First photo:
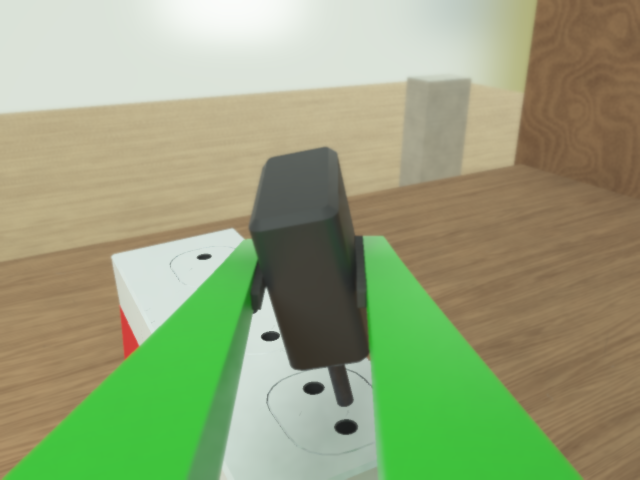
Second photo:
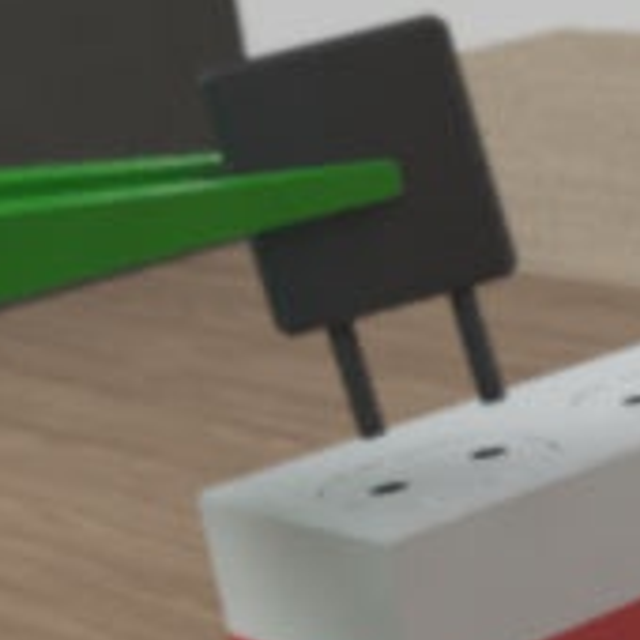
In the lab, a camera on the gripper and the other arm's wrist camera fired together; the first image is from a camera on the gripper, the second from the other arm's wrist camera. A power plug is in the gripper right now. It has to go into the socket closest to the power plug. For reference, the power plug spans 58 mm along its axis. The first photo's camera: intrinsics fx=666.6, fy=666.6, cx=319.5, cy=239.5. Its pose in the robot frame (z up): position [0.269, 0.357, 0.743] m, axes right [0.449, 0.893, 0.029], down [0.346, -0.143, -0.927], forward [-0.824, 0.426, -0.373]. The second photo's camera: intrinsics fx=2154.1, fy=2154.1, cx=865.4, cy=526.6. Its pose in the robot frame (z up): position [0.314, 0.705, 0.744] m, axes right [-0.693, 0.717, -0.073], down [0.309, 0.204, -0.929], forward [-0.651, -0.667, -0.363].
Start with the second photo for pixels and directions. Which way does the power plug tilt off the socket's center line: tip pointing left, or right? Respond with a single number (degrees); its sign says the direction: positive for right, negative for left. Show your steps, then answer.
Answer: Tip at [435, 420]
50 mm back along its center line: [336, 100]
If it were straight, that would be at [370, 93]
The difference has a component of 34.8 px left
At about 6.88 px/mm, that's 34.8 / 6.88 = 5.1 mm
Its rear end leans asin(5.1 / 50) = 6° that way, so its tip points right
So: +6

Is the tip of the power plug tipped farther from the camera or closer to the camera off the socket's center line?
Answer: closer

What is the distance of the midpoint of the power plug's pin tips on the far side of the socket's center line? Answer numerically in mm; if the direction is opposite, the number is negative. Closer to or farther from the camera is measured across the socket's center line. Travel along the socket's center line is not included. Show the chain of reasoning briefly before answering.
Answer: The second photo: tip at [435, 420], socket at [439, 470]
The first photo: tip at [345, 377], socket at [329, 406]
Let g be the gap along the axis, d the offset away from the second photo's camera, and s the offset to the right in the second photo
s ≈ 0.8 mm
In the second photo it looks 7.7 mm out along the axis: 0.97 g + 0.26 d = 7.7
In the first photo it looks 4.5 mm across the axis (right is positive): -0.99 d + 0.11 s = 4.5
Solving: g = 9.1 mm, d = -4.5 mm
So: -4.5

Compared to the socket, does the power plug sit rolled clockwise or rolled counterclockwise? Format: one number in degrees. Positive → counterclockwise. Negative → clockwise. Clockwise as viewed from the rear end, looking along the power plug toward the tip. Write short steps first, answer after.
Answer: Across its tip, its midline runs from [361, 441] to [507, 399]
Matched to the socket, that would run from [371, 441] to [495, 400]
So it's rolled about 28° clockwise
So: -28

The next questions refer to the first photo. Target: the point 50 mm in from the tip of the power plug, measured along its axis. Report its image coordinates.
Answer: [303, 212]

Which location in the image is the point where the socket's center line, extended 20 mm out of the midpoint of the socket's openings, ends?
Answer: [326, 343]

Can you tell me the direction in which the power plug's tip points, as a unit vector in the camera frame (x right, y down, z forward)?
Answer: [0.21, 0.86, 0.47]

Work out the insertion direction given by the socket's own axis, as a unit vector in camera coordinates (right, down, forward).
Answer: [0.04, 0.91, 0.40]

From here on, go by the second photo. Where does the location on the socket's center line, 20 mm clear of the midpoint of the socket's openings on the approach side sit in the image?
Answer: [415, 346]

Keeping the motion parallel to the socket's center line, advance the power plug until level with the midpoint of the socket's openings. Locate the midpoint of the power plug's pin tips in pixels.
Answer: [446, 476]

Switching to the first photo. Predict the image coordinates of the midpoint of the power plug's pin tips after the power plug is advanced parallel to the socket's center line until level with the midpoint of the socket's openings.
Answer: [345, 405]

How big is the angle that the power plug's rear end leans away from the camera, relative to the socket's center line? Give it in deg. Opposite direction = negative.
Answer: -5

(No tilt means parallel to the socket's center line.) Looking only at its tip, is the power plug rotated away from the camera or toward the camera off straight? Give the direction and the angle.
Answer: Away from the camera, 5°

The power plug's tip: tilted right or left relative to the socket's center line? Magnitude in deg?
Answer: right, 10°

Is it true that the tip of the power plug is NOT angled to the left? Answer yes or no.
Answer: yes
